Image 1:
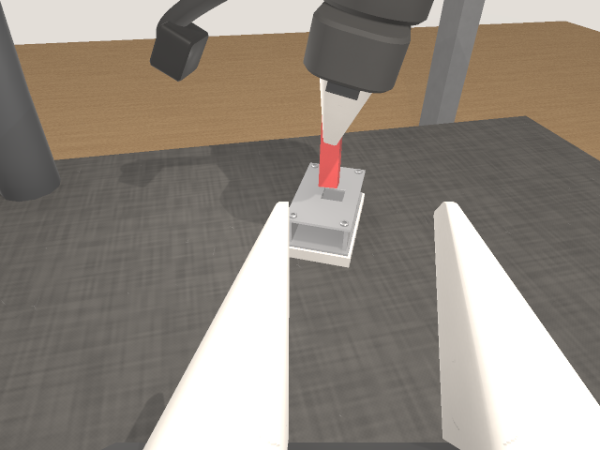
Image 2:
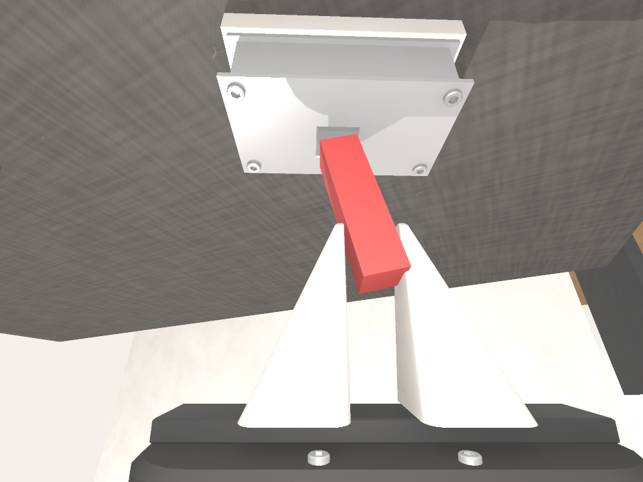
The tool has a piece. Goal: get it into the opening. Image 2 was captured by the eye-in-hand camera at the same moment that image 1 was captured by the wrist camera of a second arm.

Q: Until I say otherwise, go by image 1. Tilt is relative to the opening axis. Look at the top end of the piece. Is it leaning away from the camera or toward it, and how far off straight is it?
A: Away from the camera, 13 degrees
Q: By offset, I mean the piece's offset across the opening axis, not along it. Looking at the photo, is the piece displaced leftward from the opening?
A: Yes
